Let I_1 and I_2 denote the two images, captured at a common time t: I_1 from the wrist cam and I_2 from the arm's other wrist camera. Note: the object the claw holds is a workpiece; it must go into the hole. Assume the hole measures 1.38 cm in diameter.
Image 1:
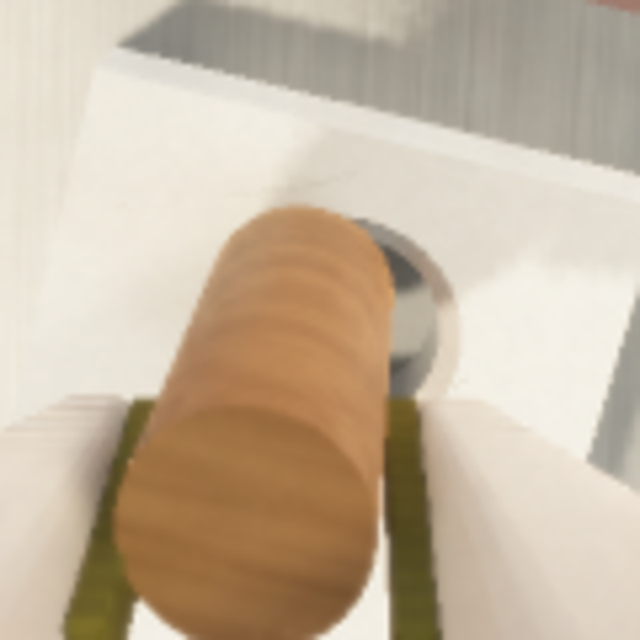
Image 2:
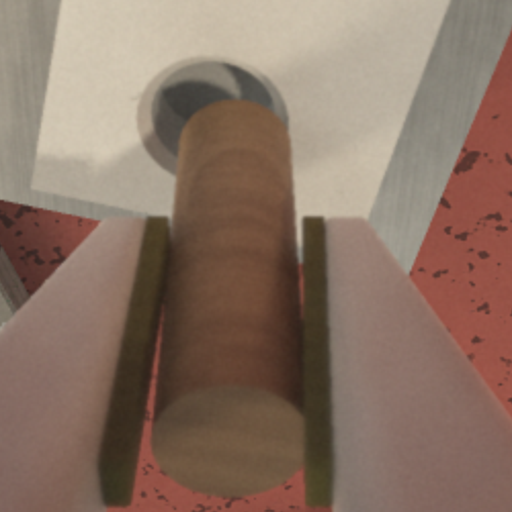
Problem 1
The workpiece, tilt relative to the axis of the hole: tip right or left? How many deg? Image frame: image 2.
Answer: Left, 2°

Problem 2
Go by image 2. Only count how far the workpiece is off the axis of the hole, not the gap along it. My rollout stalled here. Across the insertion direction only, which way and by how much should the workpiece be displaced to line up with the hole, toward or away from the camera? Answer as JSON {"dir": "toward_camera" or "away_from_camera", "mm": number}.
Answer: {"dir": "toward_camera", "mm": 3}

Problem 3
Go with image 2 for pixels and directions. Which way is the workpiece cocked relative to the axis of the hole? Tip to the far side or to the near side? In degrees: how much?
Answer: Far side, 1°

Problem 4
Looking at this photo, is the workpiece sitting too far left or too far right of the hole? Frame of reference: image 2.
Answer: It's sitting too far right.

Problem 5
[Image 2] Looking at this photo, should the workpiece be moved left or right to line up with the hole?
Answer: It should be moved left.

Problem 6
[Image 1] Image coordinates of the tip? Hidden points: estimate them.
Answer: [300, 295]

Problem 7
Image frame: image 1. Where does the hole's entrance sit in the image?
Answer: [336, 336]

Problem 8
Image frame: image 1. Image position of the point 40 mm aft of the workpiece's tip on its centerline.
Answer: [251, 502]

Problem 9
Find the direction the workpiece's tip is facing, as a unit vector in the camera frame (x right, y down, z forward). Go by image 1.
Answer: [0.19, -0.20, 0.96]

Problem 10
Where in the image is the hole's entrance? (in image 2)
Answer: [212, 123]

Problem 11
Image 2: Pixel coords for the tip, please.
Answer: [235, 148]

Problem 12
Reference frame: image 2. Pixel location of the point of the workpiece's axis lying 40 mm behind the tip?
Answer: [231, 407]

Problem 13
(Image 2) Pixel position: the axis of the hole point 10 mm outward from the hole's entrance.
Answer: [206, 173]

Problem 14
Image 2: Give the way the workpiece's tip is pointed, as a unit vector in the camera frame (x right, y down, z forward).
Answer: [-0.04, -0.55, 0.83]

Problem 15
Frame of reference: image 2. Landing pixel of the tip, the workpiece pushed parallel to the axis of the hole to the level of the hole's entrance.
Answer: [235, 146]

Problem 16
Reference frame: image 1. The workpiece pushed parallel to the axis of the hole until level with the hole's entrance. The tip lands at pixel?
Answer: [300, 293]

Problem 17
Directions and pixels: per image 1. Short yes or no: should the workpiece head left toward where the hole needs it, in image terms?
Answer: No
